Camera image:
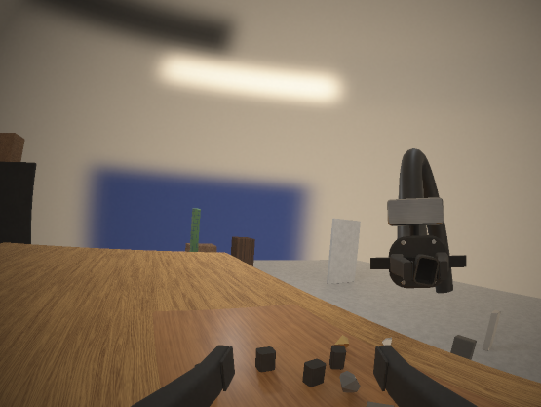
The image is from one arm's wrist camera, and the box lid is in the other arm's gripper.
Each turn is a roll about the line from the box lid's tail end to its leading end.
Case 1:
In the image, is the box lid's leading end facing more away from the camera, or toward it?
Toward

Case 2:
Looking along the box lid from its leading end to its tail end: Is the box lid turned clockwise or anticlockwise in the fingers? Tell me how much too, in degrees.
Clockwise, 12°

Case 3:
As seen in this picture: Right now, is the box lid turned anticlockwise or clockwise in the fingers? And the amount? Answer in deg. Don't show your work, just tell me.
Clockwise, 12°

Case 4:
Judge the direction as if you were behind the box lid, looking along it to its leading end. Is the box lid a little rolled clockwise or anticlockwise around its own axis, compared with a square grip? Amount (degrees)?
Anticlockwise, 12°
